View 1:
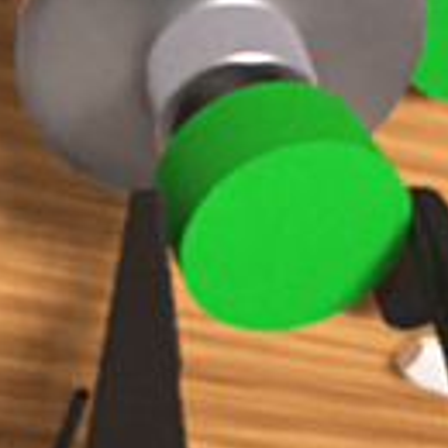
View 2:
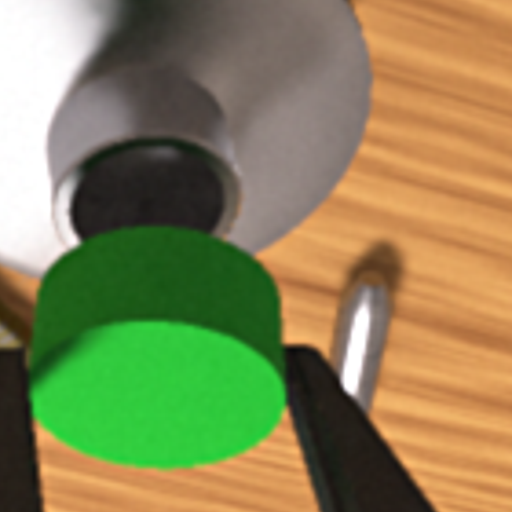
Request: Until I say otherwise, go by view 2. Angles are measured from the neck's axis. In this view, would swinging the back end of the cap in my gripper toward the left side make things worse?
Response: Yes
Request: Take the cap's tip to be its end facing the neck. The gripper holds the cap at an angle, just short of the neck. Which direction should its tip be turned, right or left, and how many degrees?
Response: Left, 8 degrees
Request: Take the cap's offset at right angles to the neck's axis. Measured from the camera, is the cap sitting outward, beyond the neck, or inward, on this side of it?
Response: Outward
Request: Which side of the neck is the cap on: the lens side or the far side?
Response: the far side
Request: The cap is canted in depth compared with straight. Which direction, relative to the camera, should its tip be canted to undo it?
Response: Away from the camera
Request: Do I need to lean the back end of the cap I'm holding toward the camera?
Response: Yes.
